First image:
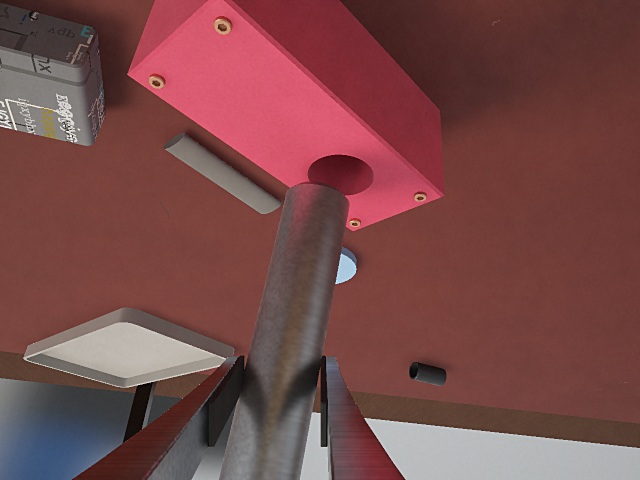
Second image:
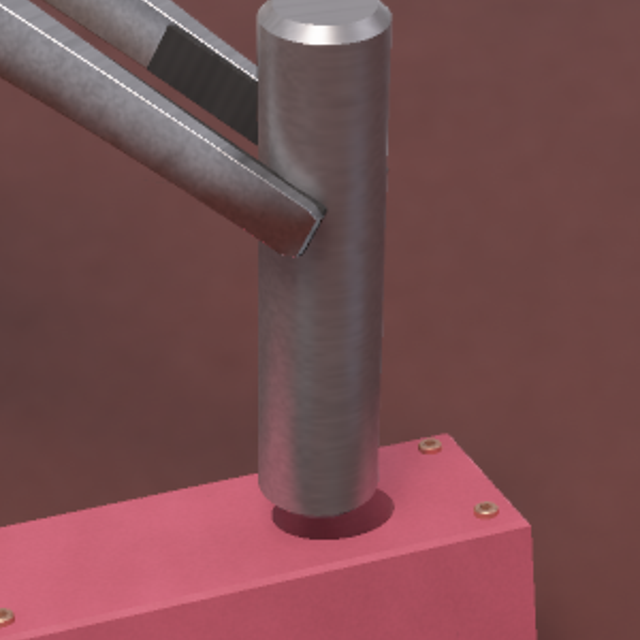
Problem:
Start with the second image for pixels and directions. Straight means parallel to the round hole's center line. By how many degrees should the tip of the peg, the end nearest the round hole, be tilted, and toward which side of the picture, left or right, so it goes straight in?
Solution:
5° to the right
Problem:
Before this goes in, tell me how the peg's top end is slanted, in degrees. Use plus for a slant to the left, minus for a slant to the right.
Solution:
-5°
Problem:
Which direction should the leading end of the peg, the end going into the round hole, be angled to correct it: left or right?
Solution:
right
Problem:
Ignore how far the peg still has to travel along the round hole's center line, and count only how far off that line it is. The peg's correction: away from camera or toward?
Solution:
Away from the camera.
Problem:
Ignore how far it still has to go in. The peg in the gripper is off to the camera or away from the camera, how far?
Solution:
To the camera, 5.6 mm.
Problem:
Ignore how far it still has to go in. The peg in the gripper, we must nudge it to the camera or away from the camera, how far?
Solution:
Away from the camera, 5.6 mm.
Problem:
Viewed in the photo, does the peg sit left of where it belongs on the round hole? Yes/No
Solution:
Yes
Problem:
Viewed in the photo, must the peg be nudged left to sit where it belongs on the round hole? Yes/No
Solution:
No
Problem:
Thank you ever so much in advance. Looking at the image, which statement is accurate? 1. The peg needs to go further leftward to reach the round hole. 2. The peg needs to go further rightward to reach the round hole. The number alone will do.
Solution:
2
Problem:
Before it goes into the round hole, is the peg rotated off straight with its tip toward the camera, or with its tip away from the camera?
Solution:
It's rotated with its tip away from the camera.
